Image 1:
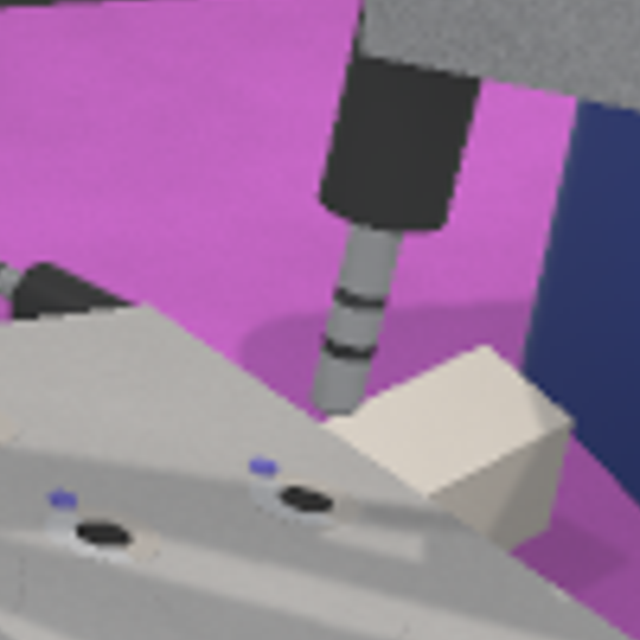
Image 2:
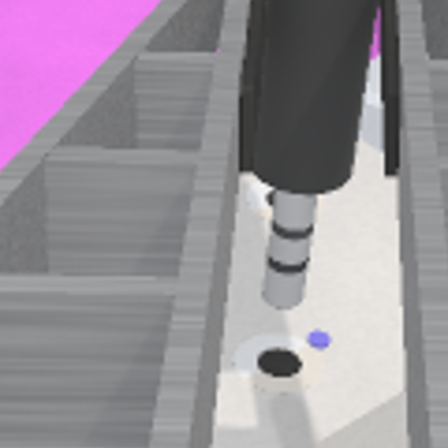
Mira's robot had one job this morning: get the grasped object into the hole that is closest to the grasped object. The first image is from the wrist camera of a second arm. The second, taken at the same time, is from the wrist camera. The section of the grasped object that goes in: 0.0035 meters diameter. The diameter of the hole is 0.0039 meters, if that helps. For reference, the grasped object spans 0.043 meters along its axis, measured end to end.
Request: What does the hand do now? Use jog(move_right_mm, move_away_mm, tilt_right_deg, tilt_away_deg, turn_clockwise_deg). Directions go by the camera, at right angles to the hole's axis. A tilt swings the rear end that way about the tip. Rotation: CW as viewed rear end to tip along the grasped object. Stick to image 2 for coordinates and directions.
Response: jog(0.5, 0.5, 0, 0, 0)
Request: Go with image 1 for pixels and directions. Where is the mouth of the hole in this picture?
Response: (304, 500)
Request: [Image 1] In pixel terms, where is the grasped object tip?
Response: (333, 409)
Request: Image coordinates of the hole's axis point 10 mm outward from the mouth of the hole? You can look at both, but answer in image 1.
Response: (337, 364)
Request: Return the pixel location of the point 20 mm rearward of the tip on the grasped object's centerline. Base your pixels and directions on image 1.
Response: (404, 116)
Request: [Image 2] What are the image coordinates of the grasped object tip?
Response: (281, 301)
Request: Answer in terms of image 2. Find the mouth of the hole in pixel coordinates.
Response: (279, 363)
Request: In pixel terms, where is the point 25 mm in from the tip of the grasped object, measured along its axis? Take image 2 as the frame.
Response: (316, 48)
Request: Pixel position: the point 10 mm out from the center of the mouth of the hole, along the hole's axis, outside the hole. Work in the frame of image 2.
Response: (292, 270)
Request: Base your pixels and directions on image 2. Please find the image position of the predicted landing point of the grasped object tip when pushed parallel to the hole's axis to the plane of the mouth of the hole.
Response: (273, 365)
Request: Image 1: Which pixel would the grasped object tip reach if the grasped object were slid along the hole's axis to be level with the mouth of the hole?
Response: (310, 504)
